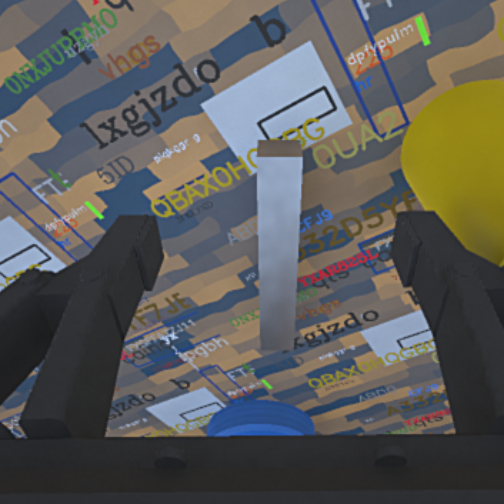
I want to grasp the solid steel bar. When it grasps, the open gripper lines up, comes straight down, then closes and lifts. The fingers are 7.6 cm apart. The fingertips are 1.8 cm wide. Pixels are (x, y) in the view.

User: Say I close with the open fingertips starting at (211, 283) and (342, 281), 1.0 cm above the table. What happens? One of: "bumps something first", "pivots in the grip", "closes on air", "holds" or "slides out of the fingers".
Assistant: holds
